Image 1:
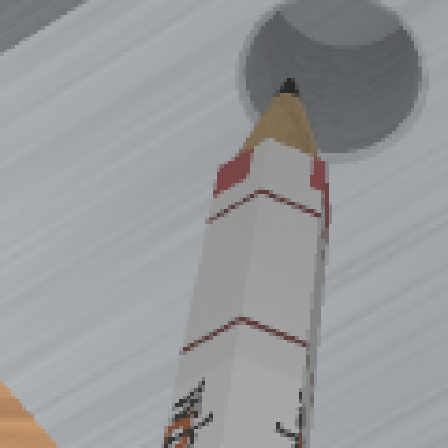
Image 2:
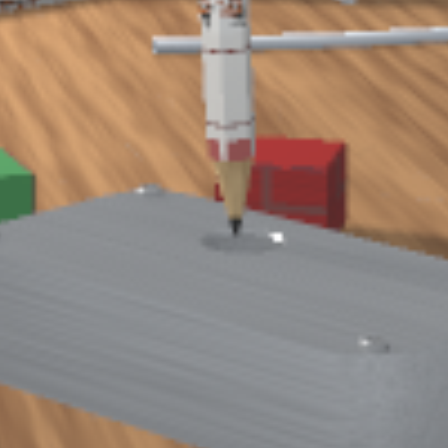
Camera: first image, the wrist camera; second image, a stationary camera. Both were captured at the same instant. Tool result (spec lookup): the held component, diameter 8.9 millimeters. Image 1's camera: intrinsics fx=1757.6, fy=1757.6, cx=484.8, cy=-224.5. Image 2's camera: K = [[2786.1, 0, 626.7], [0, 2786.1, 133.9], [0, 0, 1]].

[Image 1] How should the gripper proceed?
Tilt the held component's tail end 4 deg towards the camera, pivoting on its leading end. Move the held component 3.3 mm right. Then slide it straight in.

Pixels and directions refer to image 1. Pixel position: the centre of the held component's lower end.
(290, 83)

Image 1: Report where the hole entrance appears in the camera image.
(332, 78)

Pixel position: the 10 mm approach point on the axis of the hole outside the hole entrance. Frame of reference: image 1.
(324, 139)

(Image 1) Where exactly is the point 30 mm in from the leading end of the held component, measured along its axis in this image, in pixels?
(255, 325)

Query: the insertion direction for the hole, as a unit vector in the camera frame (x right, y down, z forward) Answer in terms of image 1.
[-0.02, -0.30, 0.96]

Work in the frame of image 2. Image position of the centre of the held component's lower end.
(236, 235)

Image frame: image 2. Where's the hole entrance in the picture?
(243, 241)

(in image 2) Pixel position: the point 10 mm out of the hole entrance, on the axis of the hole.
(243, 187)

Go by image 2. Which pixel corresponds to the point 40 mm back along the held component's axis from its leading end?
(225, 18)

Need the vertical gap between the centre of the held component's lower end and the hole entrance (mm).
0.2 mm

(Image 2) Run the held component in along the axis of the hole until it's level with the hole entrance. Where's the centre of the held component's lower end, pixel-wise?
(236, 236)

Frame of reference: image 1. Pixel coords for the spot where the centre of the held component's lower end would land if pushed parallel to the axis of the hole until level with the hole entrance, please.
(290, 82)

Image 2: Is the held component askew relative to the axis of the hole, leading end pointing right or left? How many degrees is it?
right, 4 deg

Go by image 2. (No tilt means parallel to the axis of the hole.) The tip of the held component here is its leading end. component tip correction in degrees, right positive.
-4
